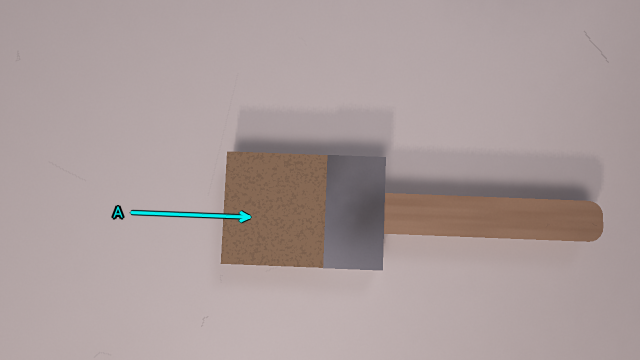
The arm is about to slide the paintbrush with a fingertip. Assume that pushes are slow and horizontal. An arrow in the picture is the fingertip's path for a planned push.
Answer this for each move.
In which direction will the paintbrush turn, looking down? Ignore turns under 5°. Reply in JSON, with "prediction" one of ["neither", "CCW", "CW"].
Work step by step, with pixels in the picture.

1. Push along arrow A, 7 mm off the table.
Center of mass: (372, 212)
Path: (131, 212) to (248, 217)
Looking along the push, its line passes 4 mm right of the center of mass.
That leaves almost no lever to turn it.
Answer: {"prediction": "neither"}
